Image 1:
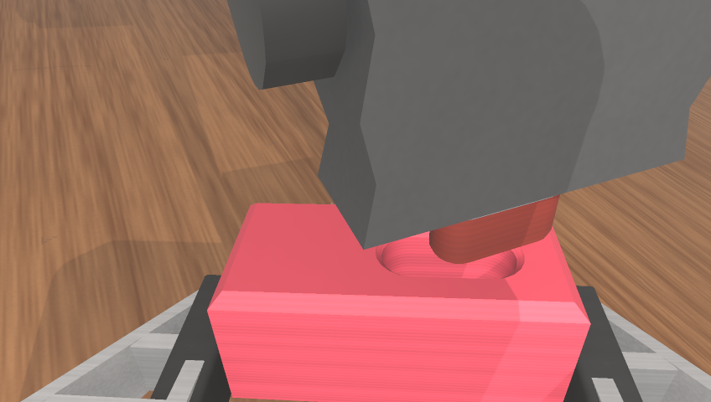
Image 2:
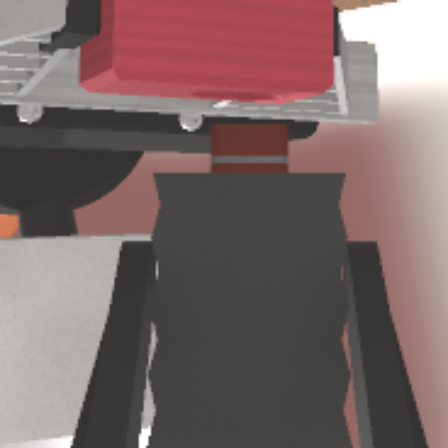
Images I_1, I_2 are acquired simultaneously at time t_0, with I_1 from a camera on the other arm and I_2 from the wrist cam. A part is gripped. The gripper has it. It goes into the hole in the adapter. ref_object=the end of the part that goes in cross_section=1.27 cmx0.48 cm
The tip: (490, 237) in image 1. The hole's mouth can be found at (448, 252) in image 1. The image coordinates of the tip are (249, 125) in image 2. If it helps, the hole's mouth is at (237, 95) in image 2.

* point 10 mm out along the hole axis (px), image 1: (456, 172)
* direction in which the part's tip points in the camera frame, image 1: [0.03, 0.81, 0.58]
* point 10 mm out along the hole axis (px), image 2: (237, 158)
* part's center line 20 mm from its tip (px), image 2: (249, 251)
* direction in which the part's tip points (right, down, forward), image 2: [0.00, -0.97, 0.24]
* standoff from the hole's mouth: 4 mm
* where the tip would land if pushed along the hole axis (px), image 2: (249, 98)
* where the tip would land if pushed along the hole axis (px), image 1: (485, 270)
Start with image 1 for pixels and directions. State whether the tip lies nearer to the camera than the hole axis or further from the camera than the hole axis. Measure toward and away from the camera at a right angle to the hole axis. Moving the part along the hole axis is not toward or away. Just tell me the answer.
nearer
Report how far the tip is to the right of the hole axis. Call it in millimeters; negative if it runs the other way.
4
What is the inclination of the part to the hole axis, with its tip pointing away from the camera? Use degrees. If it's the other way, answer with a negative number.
0
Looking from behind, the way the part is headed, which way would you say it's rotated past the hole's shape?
Counterclockwise.
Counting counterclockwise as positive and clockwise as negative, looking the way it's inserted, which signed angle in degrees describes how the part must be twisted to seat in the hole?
-26°
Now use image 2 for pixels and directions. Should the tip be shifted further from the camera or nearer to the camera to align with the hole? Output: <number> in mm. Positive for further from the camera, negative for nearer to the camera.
-4
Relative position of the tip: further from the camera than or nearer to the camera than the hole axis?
further
